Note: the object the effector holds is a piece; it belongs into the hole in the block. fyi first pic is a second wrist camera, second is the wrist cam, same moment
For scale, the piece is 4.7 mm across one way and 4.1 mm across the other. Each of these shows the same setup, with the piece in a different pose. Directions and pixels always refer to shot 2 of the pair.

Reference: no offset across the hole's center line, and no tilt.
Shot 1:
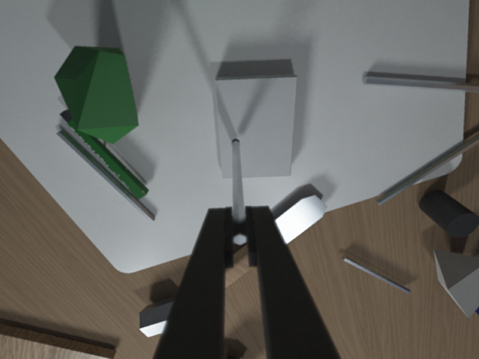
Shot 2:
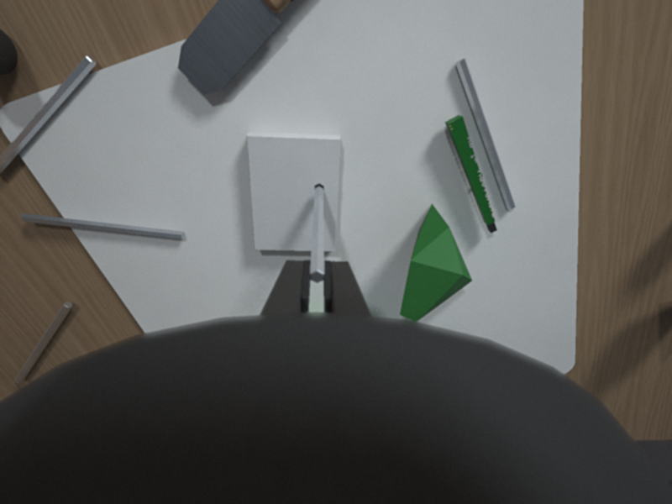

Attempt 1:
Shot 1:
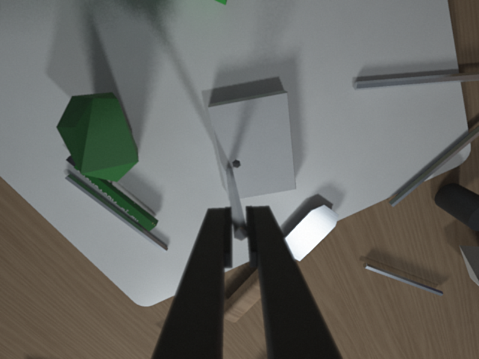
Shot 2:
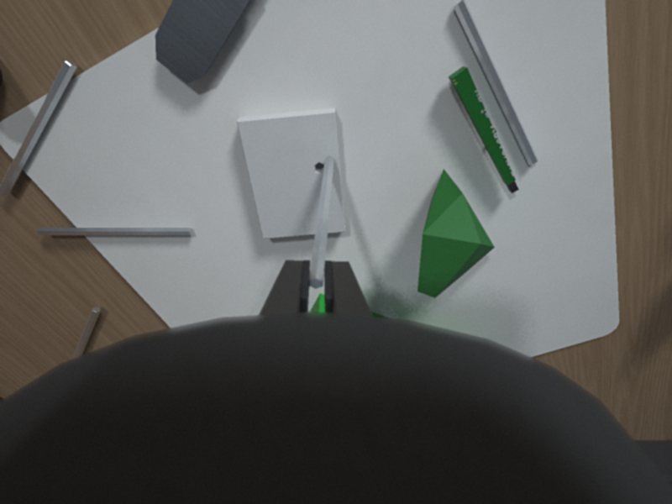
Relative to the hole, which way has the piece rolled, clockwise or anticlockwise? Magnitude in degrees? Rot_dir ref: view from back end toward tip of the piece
Clockwise, 8°
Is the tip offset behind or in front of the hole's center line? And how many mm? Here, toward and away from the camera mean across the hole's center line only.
In front, 4.4 mm
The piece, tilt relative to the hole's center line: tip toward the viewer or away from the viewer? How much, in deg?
Toward, 9°
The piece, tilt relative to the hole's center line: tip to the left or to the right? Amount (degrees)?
Right, 2°

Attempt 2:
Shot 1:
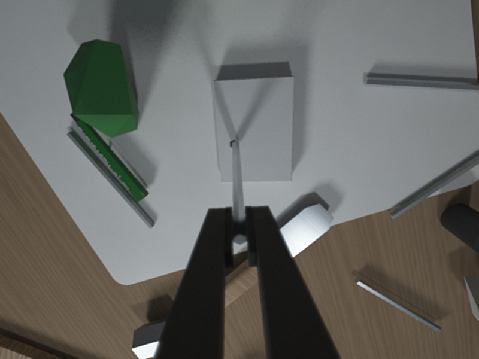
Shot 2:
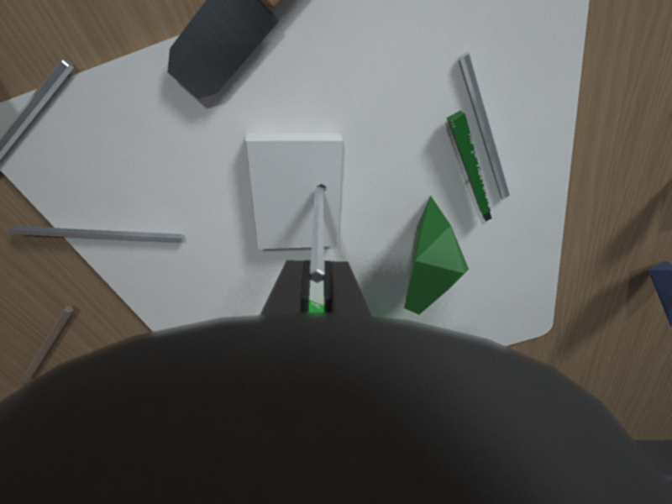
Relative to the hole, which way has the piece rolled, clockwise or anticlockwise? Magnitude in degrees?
Clockwise, 1°
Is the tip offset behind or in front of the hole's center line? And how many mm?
In front, 0.2 mm
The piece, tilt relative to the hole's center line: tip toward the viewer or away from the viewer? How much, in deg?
Away, 9°
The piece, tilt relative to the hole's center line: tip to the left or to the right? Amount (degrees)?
Right, 3°

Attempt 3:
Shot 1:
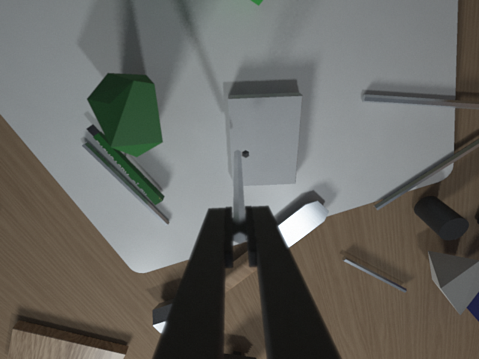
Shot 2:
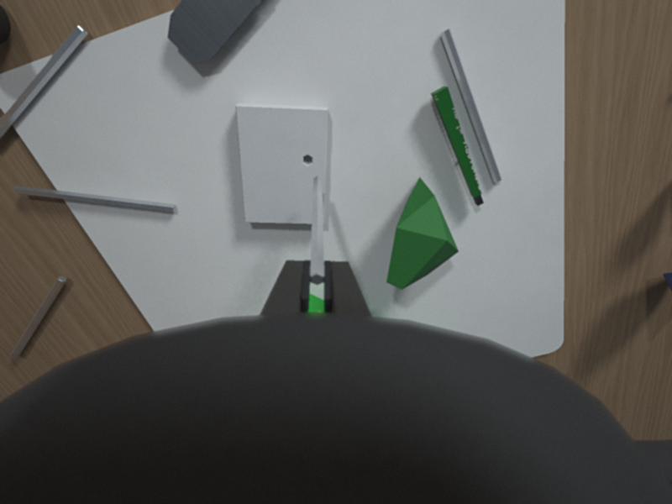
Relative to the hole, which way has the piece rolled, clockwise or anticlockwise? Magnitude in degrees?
0°
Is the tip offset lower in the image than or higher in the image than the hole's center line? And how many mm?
Lower, 6.5 mm
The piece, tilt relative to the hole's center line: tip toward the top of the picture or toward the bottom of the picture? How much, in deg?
Up, 4°
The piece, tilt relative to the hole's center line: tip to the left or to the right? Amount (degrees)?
0°
